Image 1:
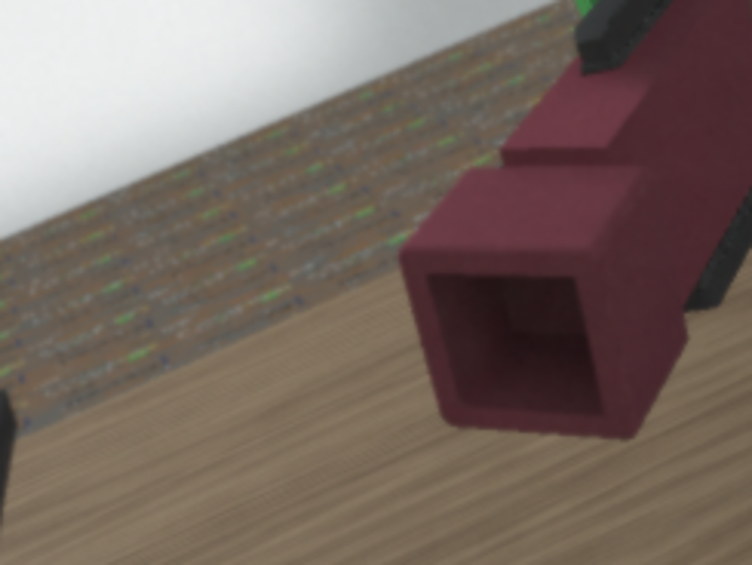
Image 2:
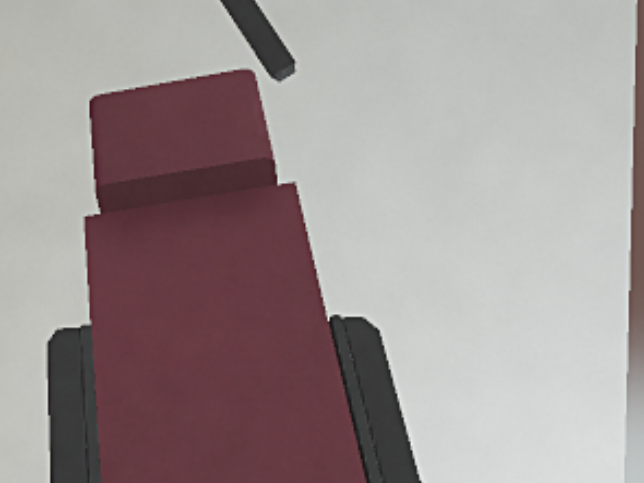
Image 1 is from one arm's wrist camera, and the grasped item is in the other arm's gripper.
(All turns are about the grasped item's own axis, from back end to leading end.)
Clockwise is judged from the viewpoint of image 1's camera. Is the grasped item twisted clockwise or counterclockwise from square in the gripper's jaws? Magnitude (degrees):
clockwise, 10°
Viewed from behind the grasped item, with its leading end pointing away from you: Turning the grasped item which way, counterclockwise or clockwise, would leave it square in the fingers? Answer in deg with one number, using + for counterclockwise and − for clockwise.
-10
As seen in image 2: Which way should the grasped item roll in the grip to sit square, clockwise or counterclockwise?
clockwise
